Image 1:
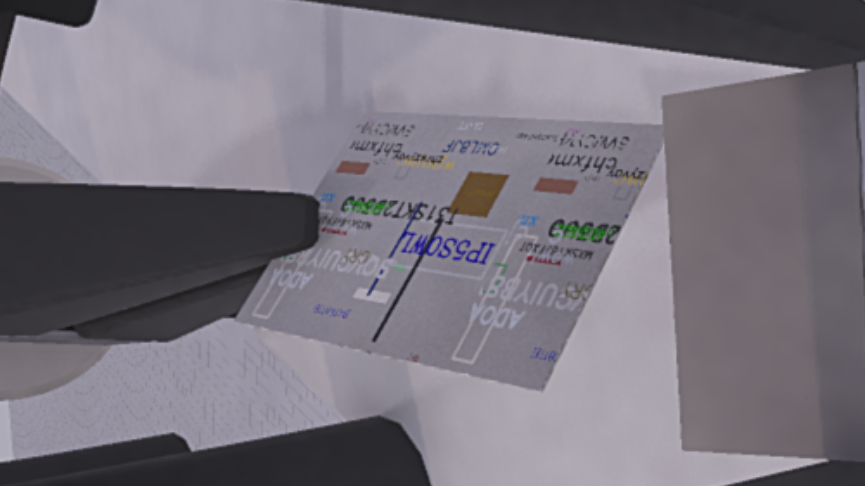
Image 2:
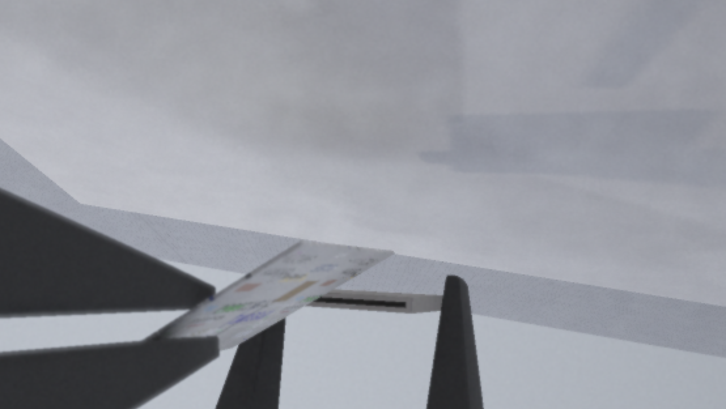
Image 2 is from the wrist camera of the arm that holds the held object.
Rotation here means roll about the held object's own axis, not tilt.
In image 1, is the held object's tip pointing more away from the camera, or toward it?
toward
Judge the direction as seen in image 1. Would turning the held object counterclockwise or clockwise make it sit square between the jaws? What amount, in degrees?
counterclockwise, 26°
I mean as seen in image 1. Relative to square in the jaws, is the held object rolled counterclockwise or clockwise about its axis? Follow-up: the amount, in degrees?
clockwise, 26°
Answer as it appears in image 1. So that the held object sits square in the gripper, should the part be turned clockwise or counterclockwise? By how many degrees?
counterclockwise, 26°
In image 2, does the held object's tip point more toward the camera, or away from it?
away
